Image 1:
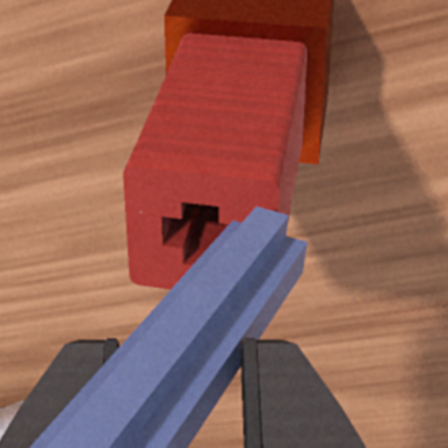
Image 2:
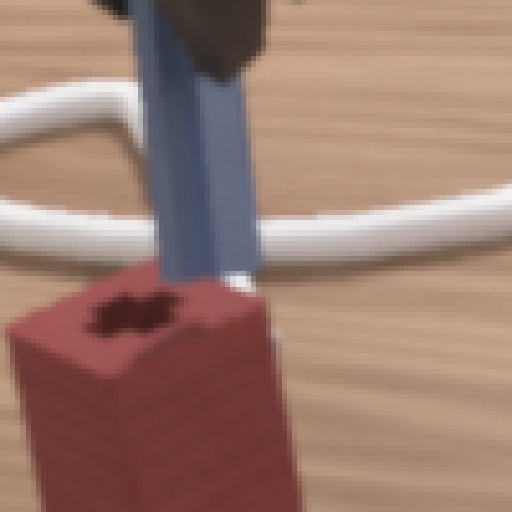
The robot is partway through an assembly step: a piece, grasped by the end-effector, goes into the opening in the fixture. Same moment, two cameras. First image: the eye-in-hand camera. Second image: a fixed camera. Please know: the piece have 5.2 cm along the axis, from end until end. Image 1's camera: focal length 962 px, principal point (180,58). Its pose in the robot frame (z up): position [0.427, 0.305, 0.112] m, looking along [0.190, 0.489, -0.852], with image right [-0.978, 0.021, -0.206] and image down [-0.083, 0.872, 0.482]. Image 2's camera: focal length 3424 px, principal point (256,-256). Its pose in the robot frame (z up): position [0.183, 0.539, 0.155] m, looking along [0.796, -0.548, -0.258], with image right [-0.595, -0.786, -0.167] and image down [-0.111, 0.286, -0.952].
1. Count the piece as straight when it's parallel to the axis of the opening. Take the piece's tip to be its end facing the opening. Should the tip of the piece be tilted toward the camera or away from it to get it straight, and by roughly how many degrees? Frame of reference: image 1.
Toward the camera, 10.5°
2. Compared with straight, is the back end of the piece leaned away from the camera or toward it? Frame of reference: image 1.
Toward the camera
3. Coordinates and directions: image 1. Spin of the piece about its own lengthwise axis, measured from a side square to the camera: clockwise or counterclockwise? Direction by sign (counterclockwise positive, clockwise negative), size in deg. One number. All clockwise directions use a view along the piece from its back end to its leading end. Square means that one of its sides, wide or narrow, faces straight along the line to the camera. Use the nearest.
25.7
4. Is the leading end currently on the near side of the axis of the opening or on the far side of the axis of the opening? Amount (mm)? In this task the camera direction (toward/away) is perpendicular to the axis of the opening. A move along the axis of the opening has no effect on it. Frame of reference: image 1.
Near side, 5 mm
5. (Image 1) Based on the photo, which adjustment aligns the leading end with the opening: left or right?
Left
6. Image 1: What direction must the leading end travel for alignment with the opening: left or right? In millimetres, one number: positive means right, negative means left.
-8
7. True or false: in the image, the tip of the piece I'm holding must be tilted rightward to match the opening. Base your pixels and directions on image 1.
False
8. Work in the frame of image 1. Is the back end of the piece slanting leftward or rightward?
It slants leftward.
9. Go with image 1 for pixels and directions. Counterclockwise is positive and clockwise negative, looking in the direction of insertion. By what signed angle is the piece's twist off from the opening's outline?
-2.9°
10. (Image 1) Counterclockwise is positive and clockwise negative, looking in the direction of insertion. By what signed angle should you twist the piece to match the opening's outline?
+2.9°
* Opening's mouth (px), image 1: (200,235)
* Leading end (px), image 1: (267,246)
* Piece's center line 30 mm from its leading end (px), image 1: (158,388)
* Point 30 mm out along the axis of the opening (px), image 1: (142,431)
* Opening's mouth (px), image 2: (134,313)
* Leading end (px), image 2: (212,275)
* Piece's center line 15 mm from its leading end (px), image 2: (194,116)
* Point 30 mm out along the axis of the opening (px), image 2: (78,23)
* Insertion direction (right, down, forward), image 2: [0.17, 0.95, 0.26]
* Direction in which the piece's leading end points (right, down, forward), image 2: [0.11, 0.99, -0.04]
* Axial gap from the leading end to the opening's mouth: 5 mm
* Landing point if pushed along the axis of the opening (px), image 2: (220,321)
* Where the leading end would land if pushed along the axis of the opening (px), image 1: (272,220)
